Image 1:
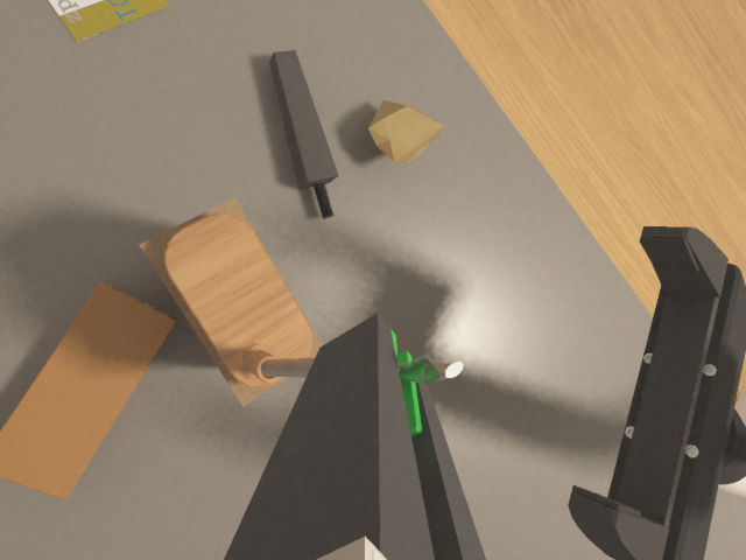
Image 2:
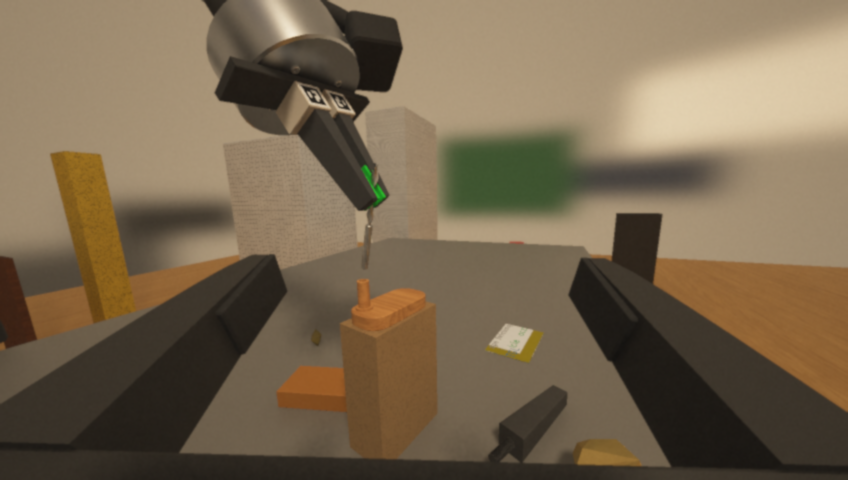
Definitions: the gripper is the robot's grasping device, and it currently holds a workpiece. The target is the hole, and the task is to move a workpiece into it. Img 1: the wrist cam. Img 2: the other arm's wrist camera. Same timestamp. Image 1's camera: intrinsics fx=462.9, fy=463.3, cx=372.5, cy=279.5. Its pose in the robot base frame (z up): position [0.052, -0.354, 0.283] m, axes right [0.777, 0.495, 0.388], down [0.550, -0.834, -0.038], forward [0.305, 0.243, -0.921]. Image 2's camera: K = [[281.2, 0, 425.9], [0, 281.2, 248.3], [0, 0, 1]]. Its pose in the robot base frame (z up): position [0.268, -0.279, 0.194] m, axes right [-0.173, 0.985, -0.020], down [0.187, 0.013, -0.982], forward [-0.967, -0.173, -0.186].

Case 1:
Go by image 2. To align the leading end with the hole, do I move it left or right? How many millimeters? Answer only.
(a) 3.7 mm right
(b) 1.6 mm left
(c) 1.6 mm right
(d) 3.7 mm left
b
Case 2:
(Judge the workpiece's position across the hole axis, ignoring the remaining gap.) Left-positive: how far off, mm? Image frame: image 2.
-1.6 mm
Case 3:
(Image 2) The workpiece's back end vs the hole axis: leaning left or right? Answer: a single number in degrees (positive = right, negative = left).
+9
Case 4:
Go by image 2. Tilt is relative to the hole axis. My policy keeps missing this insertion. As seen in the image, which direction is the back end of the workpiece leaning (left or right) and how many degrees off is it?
Right, 9 degrees
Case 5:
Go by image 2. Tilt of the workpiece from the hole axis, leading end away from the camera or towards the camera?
Away
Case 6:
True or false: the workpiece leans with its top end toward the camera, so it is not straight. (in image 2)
True
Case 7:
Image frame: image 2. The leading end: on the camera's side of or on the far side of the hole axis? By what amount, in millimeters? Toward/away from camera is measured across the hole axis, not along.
Far side, 2.7 mm
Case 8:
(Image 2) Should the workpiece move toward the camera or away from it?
toward
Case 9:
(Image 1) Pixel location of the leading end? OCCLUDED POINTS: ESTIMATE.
(267, 367)
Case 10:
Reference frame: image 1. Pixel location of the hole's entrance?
(270, 370)
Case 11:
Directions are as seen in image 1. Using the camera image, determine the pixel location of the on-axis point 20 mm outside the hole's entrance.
(284, 380)
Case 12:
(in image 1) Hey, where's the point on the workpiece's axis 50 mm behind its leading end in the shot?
(371, 368)
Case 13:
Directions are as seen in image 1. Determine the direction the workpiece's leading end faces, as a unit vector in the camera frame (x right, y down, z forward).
[-0.61, 0.14, 0.78]
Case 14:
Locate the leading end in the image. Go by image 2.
(364, 268)
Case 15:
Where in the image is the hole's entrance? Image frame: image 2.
(362, 280)
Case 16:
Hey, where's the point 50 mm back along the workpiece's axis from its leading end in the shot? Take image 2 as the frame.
(371, 200)
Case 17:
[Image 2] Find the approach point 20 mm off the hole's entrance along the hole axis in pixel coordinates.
(361, 252)
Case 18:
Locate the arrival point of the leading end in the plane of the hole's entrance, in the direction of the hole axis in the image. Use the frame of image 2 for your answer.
(365, 279)
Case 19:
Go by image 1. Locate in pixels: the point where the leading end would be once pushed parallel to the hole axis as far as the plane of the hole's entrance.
(262, 364)
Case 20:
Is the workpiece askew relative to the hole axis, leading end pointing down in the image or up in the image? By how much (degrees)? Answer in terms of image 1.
Down, 6 degrees
